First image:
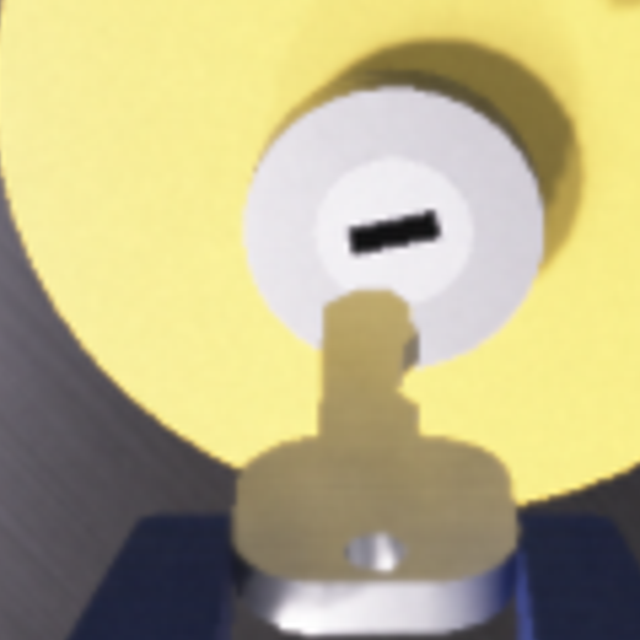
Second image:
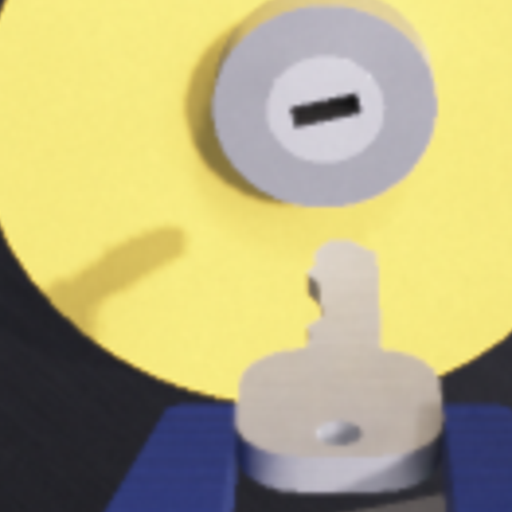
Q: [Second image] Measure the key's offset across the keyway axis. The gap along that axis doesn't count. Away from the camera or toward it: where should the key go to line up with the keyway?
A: Toward it

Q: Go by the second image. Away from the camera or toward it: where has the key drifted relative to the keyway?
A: Away from it

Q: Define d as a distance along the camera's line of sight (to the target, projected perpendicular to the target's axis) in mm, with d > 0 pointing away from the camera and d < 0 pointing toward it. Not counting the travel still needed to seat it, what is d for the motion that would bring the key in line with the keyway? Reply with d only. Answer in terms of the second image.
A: -4.3

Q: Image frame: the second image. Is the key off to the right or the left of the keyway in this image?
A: The right

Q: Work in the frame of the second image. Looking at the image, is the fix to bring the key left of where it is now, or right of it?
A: The fix is to bring it left.

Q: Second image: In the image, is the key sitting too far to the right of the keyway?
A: Yes

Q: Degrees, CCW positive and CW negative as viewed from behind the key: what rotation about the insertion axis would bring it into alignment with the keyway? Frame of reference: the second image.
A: 13°

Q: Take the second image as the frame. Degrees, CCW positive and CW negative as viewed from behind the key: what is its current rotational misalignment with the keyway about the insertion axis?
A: -13°

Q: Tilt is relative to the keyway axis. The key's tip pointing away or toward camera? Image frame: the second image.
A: away

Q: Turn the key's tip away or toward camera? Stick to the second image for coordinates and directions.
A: toward

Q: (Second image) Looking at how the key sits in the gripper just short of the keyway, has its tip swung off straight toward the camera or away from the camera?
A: Its tip has swung 4° away from the camera.
